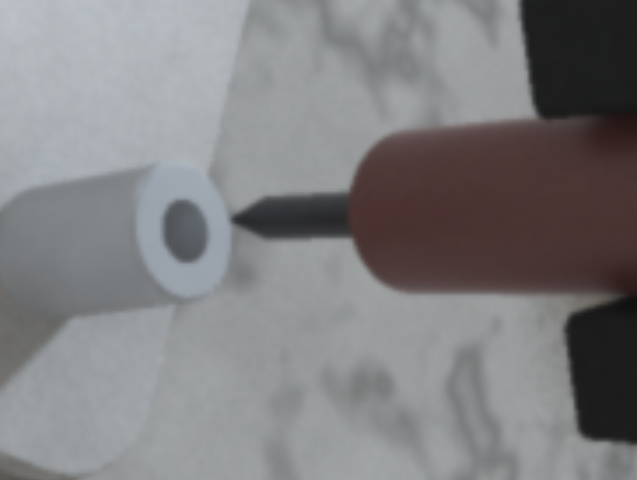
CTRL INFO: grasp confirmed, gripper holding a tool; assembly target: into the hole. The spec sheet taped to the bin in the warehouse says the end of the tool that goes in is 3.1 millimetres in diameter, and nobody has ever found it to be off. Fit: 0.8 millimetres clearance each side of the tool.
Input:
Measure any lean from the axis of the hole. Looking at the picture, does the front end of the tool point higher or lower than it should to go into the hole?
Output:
higher

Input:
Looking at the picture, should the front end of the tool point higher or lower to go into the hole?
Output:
lower

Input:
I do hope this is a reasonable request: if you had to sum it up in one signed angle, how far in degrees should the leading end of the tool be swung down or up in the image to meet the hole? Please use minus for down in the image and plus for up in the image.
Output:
-4°

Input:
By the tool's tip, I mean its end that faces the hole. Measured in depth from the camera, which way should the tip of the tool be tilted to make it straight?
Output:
Toward the camera

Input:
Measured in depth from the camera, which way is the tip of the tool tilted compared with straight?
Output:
Away from the camera
